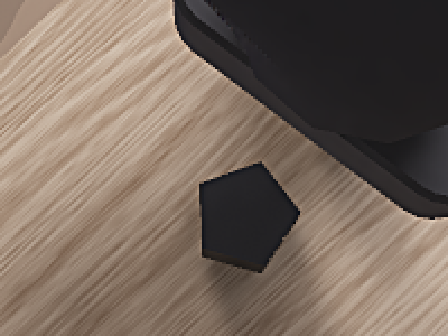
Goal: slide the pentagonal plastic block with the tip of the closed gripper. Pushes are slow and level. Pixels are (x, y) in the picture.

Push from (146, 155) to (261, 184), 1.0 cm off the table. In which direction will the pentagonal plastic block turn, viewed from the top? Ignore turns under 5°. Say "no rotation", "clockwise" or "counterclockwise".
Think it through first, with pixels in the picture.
In the picture, it goes mostly right.
The center of mass is at (244, 219).
The push's line passes above the center of mass.
Pushing right, above the center of mass, turns it clockwise.
Answer: clockwise
